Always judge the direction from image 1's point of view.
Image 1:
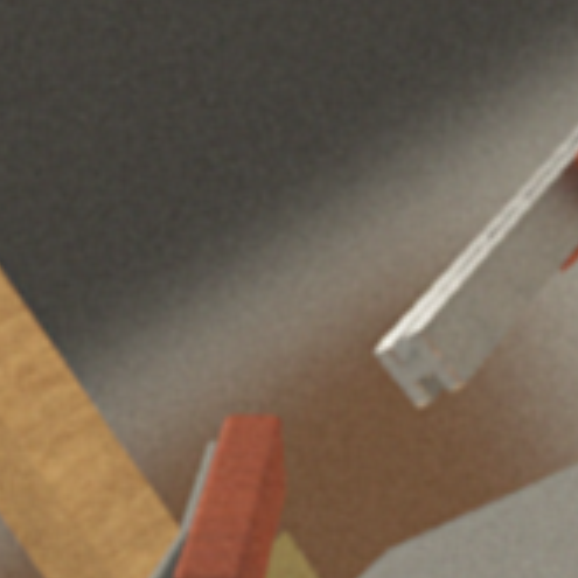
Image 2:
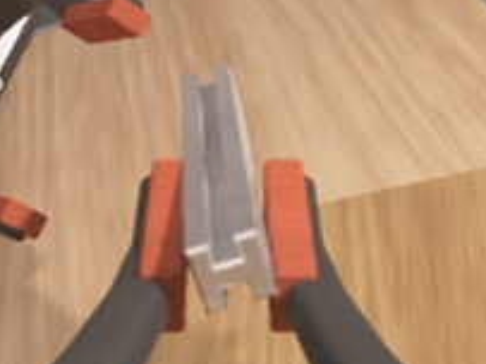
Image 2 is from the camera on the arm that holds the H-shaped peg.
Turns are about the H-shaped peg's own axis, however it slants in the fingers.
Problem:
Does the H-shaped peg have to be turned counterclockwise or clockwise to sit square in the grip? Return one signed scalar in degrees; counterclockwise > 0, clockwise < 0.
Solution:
17
